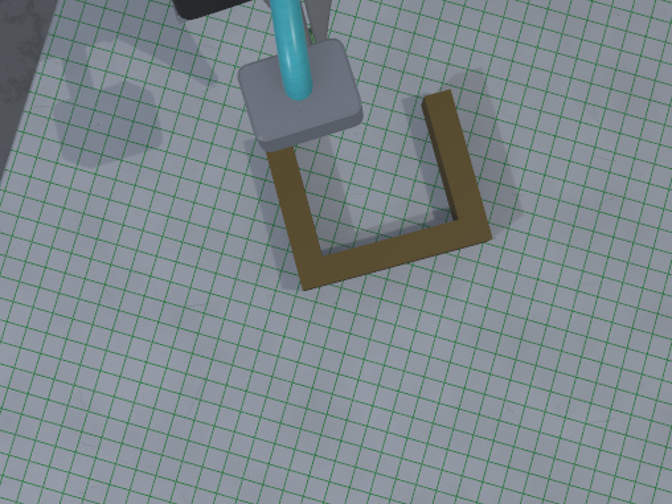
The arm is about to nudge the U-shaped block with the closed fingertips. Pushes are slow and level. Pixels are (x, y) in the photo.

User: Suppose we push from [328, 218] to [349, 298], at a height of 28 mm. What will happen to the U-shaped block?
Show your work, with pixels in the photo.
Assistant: In the photo, it goes mostly down.
The center of mass is at [381, 210].
The push's line passes left of the center of mass.
Pushing down, left of the center of mass, turns it counterclockwise.
Answer: It slides, and turns counterclockwise by about 20° (seen from above).
